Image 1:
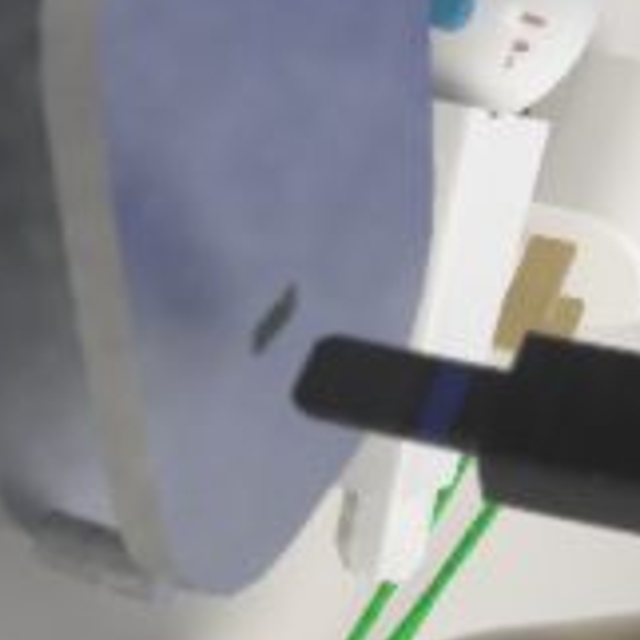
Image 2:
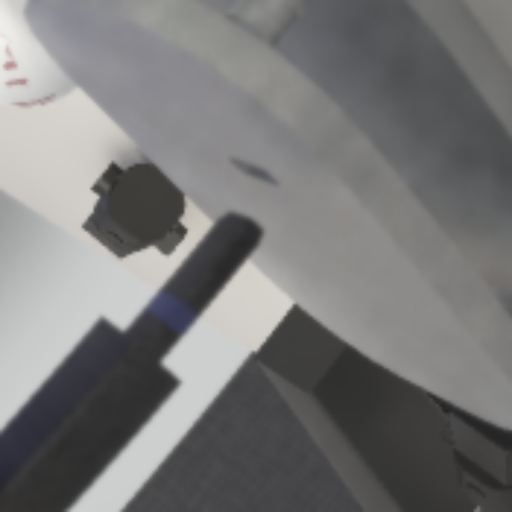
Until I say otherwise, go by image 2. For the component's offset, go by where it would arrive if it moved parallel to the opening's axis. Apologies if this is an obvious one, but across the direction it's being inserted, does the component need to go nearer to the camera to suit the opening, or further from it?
further

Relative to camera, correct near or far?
Far

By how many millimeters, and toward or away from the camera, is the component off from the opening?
3.9 mm toward the camera.

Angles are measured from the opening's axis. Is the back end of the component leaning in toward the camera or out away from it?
away

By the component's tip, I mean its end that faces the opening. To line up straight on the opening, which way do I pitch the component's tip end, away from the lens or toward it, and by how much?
Away from the lens, 2°

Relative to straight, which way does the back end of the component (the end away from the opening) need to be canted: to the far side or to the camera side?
Camera side

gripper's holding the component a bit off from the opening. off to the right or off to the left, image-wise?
to the right
